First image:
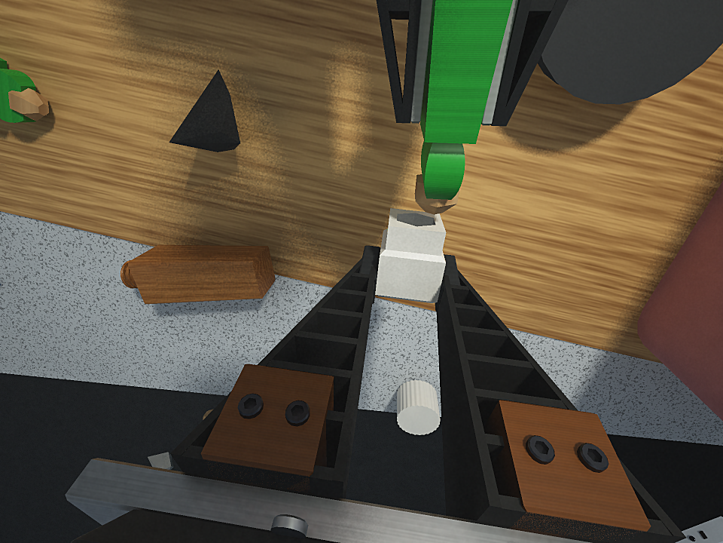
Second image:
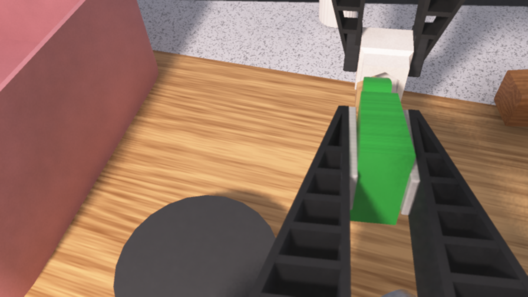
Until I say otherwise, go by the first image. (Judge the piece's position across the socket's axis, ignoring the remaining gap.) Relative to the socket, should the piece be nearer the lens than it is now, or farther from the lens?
Farther

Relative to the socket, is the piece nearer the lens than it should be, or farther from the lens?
Nearer

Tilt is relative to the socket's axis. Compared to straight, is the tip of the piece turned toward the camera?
No

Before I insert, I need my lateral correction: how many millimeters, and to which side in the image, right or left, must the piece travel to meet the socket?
4.8 mm, left

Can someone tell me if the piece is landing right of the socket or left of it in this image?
It's landing right of it.

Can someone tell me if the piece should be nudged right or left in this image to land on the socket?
It should be nudged left.

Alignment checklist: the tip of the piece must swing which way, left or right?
left

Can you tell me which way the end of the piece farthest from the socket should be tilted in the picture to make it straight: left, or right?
Right
